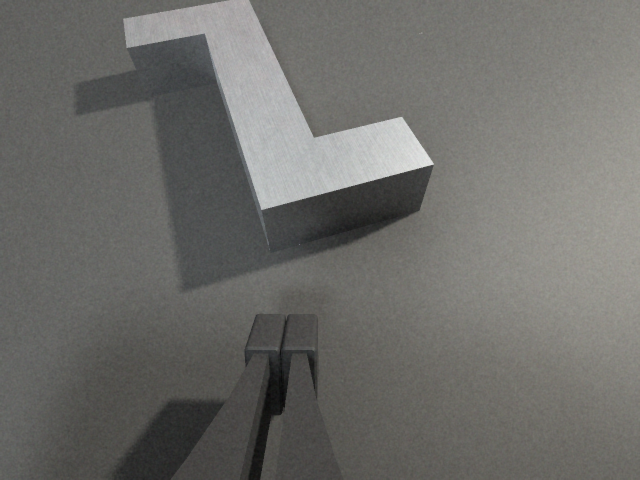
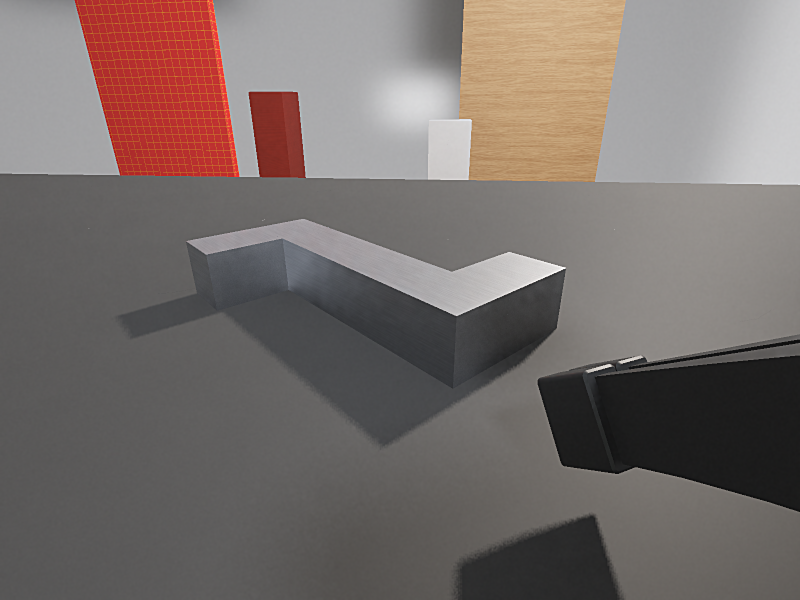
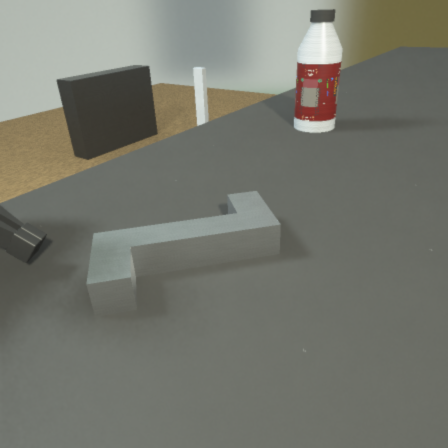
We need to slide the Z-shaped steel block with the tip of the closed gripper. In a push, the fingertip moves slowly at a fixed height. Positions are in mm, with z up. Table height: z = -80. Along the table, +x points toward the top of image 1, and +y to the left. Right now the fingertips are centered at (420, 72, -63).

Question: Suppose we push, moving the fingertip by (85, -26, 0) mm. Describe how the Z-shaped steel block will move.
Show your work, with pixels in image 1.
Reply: The push goes from (287, 344) to (366, 125).
In image 1, it goes mostly up.
The center of mass is at (257, 105). Projected to the push's height, it's at (255, 96).
The push's line passes right of the center of mass.
Pushing up, right of the center of mass, turns it counterclockwise.
Answer: It slides, and turns counterclockwise by about 20° (seen from above).
